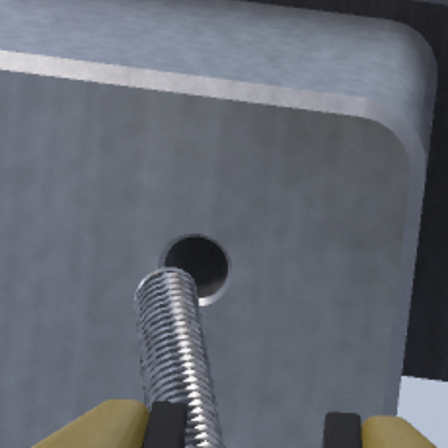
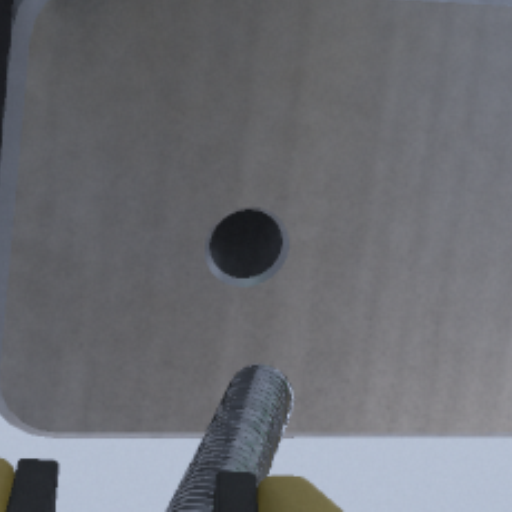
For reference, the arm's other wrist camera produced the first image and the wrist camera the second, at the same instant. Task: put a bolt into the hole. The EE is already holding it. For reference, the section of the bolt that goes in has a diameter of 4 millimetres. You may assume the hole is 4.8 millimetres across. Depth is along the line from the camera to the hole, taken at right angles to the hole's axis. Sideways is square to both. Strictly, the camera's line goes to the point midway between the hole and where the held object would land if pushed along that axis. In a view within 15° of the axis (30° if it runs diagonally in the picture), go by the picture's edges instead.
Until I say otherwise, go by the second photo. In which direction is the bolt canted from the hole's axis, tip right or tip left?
right
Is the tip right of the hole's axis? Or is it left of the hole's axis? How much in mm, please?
1.7 mm left
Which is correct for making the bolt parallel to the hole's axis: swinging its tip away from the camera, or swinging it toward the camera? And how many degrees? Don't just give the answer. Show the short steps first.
Tip at (261, 396)
10 mm back along its center line: (226, 477)
If it were straight, that would be at (291, 507)
The difference has a component of 42.1 px toward the camera
At about 17.43 px/mm, that's 42.1 / 17.43 = 2.4 mm
Its back end leans asin(2.4 / 10) = 14° that way, so its tip points away from the camera
So: 14° toward
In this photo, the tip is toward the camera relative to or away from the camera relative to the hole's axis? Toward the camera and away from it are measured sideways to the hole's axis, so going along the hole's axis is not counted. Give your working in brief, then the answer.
The second photo: tip at (261, 396), hole at (247, 246)
The first photo: tip at (165, 292), hole at (195, 269)
Let g be the gap along the axis, d the offset away from the second photo's camera, and s the offset to the right in the second photo
s ≈ -1.7 mm
In the second photo it looks 8.1 mm out along the axis: 0.46 g + 0.89 d + 0.02 s = 8.1
In the first photo it looks 2.1 mm out along the axis: 0.46 g - 0.65 d + 0.6 s = 2.1
Solving: g = 11.4 mm, d = 3.3 mm
So: away
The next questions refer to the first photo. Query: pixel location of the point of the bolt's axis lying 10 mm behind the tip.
(179, 396)
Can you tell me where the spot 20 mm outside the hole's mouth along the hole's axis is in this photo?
(114, 419)
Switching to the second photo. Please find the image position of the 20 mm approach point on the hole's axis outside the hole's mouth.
(302, 426)
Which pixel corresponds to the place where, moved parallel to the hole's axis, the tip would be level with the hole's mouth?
(234, 298)
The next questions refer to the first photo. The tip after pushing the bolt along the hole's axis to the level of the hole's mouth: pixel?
(205, 223)
